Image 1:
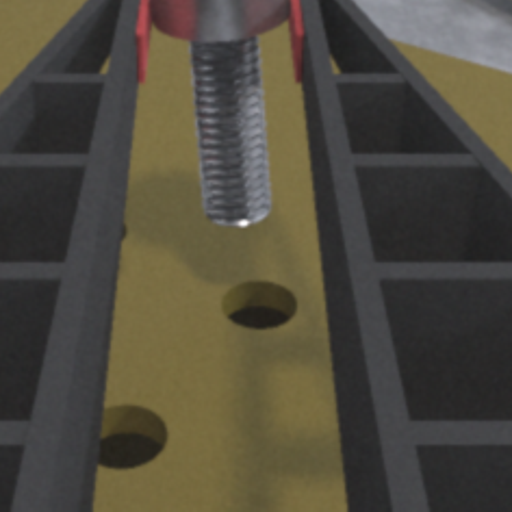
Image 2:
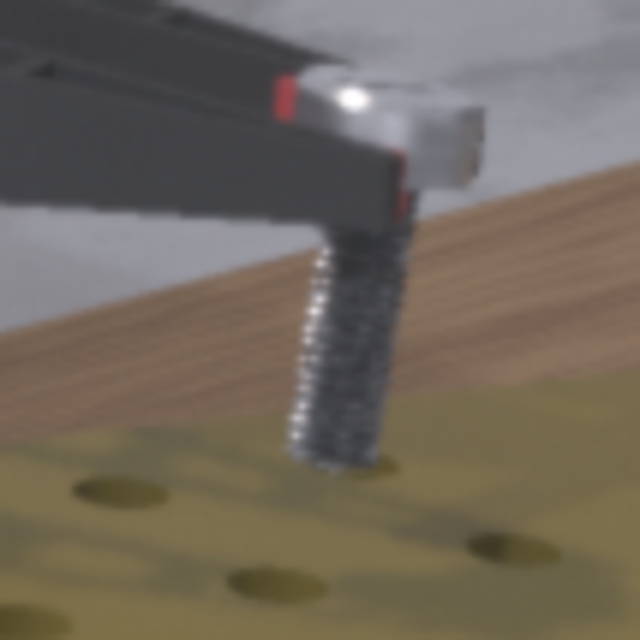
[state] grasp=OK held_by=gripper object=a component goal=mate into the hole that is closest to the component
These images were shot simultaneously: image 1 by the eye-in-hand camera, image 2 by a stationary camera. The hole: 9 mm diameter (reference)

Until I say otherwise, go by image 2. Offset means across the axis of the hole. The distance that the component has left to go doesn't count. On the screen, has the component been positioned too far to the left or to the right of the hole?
It has been positioned too far to the right.
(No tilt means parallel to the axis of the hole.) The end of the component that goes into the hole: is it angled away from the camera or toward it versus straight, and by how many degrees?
Toward the camera, 2.9°
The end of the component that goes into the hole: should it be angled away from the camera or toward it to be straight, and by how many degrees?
Away from the camera, 2.9°
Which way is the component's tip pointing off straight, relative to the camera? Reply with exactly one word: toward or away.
toward
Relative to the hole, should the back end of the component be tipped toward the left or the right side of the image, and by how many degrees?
Toward the left side, 4.9 degrees
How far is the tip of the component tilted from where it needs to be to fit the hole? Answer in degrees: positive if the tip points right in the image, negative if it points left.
-4.9°
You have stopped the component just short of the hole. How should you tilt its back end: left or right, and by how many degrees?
Left, 4.9°
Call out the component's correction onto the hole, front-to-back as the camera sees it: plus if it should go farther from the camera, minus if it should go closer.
-1.4 mm
